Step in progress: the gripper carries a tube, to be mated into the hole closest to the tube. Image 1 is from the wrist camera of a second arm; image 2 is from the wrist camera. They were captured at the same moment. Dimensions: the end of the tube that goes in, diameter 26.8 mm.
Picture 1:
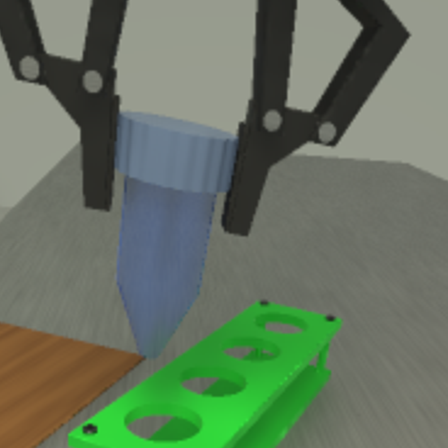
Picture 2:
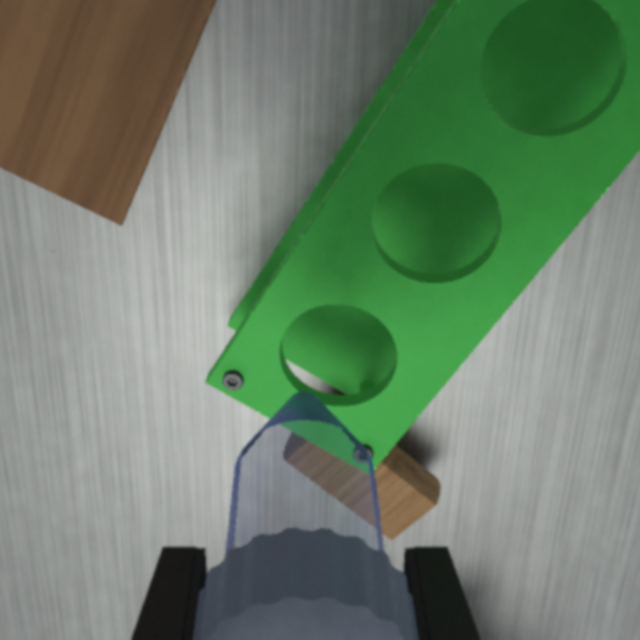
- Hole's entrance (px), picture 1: (163, 421)
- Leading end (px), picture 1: (148, 354)
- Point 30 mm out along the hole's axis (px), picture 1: (166, 343)
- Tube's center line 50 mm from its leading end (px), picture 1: (169, 196)
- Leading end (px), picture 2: (303, 404)
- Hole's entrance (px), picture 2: (338, 356)
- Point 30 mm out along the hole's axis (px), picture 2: (328, 430)
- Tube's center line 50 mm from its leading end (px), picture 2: (305, 583)
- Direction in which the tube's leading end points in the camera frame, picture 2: [0.00, -0.44, 0.90]
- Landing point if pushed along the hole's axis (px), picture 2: (314, 346)
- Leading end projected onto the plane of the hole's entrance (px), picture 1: (147, 417)

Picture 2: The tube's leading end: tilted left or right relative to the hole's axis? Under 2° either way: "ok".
Left

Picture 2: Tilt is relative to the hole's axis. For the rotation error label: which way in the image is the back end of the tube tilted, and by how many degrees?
Right, 6°

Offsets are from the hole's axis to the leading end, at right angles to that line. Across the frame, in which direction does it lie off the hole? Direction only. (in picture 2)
left

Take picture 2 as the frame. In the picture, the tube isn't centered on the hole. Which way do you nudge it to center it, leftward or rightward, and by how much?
Rightward, 6.0 mm

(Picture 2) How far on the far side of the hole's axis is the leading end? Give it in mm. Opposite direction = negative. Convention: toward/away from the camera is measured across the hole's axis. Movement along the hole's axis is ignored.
-1.9

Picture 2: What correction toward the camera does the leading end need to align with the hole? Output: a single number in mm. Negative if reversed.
-1.9

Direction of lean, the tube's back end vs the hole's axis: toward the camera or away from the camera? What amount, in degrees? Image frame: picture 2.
0°
